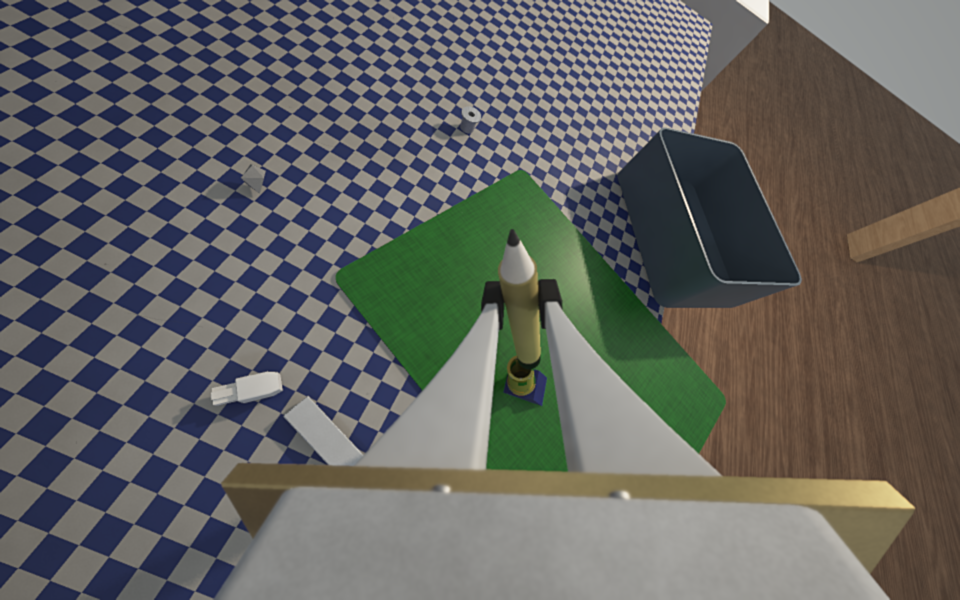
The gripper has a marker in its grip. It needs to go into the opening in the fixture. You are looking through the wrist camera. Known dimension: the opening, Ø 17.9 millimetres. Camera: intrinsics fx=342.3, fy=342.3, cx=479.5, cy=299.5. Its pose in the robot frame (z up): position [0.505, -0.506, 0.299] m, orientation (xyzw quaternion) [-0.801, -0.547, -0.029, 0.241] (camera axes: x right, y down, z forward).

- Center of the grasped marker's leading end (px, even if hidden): [529, 358]
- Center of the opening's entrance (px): [520, 367]
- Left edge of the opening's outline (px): [509, 367]
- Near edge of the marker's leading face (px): [529, 368]
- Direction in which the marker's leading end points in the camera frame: [0.17, 0.46, 0.87]
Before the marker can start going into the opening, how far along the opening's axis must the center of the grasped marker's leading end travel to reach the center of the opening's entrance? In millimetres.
Unclear from this far: about 13 to 42 mm. A closer look would settle it.
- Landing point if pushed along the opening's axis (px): [528, 368]
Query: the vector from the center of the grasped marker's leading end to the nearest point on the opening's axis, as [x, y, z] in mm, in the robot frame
[-3.4, -5.1, -2.9]
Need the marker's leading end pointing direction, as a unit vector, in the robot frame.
[0.29, 0.38, -0.88]
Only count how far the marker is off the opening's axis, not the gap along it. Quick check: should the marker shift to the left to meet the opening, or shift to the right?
It should shift to the left.
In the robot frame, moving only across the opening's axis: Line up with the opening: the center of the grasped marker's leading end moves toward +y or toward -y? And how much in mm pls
5.1 mm -y
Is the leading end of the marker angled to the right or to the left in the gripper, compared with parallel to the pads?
Right
